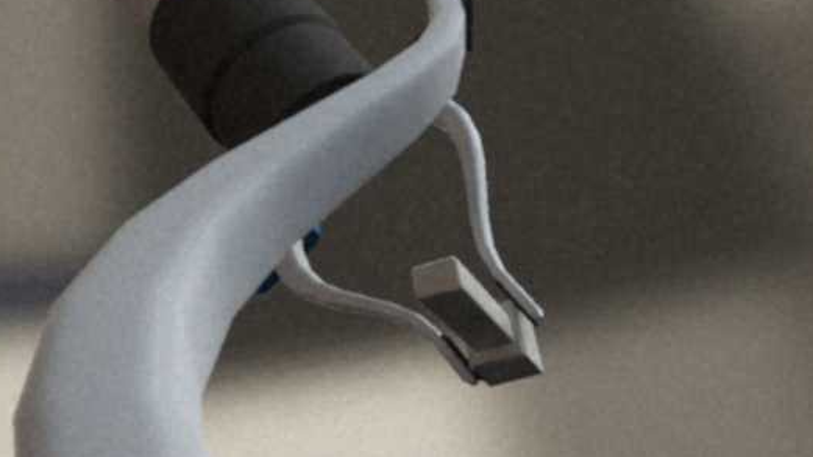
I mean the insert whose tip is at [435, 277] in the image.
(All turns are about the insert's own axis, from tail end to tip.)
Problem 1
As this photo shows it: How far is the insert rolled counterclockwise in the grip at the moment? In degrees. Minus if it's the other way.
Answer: -28

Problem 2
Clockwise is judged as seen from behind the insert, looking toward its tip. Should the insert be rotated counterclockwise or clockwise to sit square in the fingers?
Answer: clockwise

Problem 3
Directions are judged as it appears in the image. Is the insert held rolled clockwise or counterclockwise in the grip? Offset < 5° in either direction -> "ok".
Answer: clockwise

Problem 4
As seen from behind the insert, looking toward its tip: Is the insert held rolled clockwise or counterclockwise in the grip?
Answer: counterclockwise
